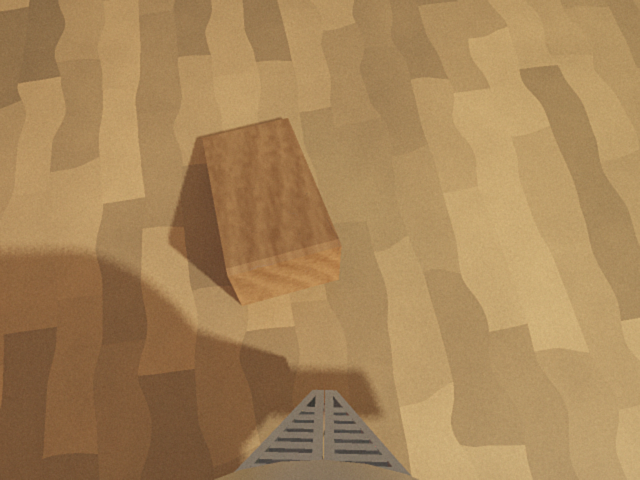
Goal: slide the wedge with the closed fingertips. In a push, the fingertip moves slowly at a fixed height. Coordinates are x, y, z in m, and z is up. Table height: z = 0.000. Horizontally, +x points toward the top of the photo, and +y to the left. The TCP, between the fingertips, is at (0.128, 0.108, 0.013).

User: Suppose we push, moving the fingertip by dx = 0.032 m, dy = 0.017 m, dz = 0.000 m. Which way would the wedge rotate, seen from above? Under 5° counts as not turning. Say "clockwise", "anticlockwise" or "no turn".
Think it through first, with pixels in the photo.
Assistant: The push goes from (324, 400) to (256, 274).
In the photo, it goes mostly up.
The center of mass is at (270, 215). Projected to the push's height, it's at (269, 207).
The push's line passes left of the center of mass.
Pushing up, left of the center of mass, turns it clockwise.
Answer: clockwise

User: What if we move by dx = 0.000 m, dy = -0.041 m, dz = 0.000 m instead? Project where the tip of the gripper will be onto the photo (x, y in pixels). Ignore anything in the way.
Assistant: (498, 400)
